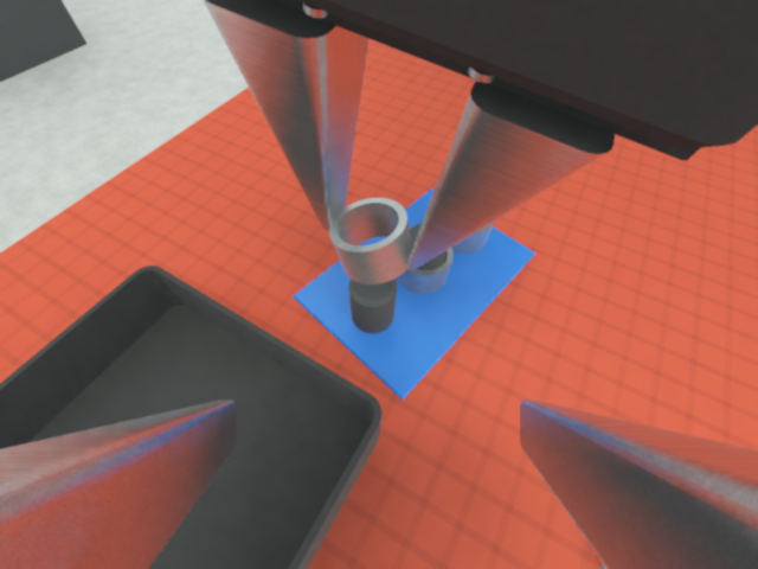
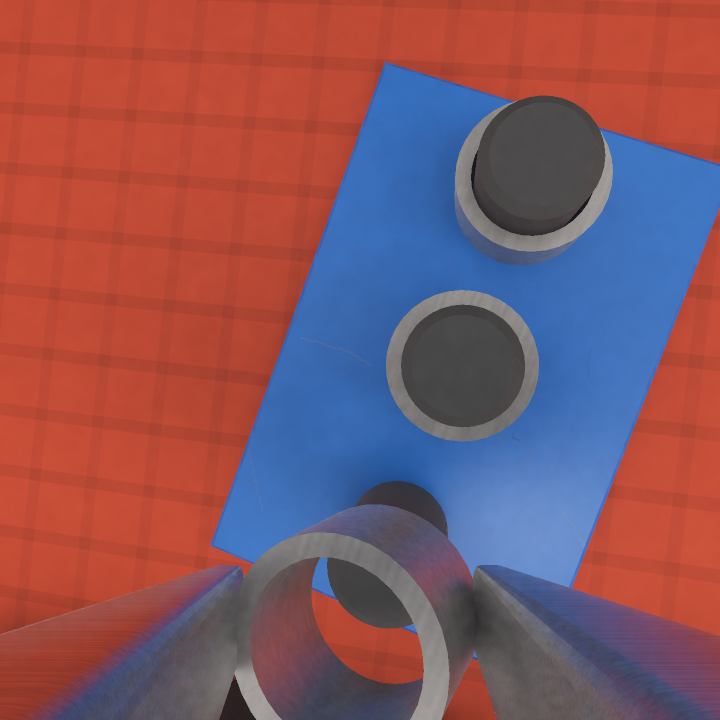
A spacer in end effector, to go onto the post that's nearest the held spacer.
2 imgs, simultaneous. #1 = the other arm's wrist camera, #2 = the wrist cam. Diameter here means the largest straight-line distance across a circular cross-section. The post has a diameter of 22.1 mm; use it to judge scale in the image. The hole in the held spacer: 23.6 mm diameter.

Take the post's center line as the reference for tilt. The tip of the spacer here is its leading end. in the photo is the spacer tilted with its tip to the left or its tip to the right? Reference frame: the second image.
right

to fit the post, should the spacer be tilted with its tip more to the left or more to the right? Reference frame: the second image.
left

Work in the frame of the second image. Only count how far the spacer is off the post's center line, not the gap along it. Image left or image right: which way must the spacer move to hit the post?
Image left

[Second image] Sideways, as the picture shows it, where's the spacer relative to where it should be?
Too far right

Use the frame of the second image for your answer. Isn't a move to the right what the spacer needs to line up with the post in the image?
No

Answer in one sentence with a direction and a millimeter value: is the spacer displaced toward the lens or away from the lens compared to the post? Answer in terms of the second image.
It is displaced 1.7 mm toward the lens.

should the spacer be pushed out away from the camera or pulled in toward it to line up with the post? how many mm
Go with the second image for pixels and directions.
pushed out away from the camera, 1.7 mm
